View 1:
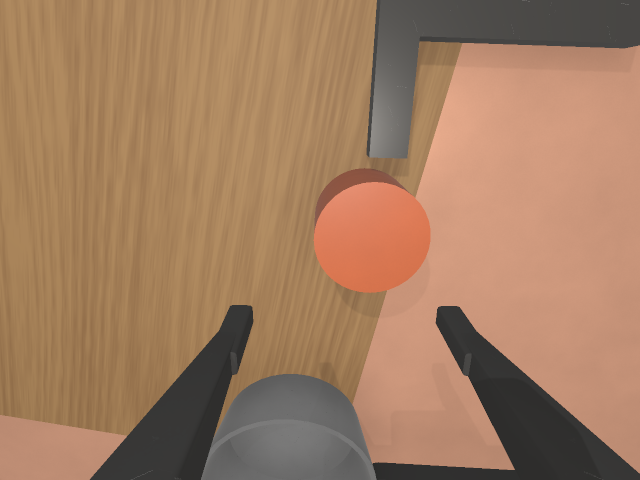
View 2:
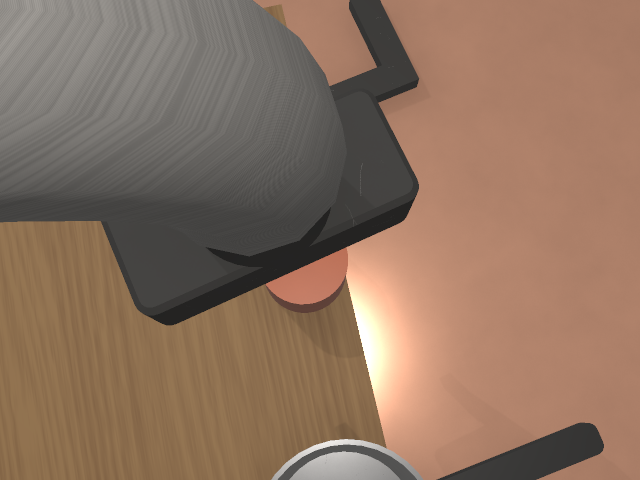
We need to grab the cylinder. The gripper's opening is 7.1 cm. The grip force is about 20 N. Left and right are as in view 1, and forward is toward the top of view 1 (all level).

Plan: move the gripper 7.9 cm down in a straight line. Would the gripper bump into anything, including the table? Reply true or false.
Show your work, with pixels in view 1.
Path of the gripper's tip: [344, 314] to [336, 245]
Height above the table: 12.1 cm to 4.2 cm
After 7.2 cm, a finger hits the cylinder at [400, 255].
Answer: true
